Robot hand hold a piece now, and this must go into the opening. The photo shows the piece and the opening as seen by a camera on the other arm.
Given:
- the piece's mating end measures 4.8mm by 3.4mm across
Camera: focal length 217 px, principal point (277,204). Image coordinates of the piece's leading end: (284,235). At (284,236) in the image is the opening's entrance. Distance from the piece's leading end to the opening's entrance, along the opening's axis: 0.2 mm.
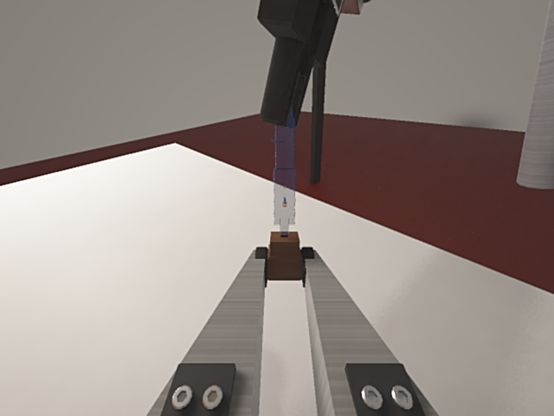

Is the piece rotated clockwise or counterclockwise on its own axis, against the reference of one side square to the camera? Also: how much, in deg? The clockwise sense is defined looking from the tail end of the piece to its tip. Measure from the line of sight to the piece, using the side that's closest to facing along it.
Can't tell exactly from this view: probably between 31° clockwise and 25° counterclockwise. A closer look or another angle would help.
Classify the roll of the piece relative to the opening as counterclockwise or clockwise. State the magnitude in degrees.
Unclear from this view: probably between 9° clockwise and 47° counterclockwise. I'd look again from closer, or from another side.
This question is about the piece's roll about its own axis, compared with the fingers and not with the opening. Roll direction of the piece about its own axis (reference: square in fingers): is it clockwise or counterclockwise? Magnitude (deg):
Hard to tell from this view: probably between 8° clockwise and 48° counterclockwise. A closer look or another angle would help.
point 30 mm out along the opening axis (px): (285,184)
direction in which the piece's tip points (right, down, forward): [0.00, 0.97, 0.25]
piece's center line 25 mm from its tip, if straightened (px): (284,193)
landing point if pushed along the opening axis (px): (284,236)
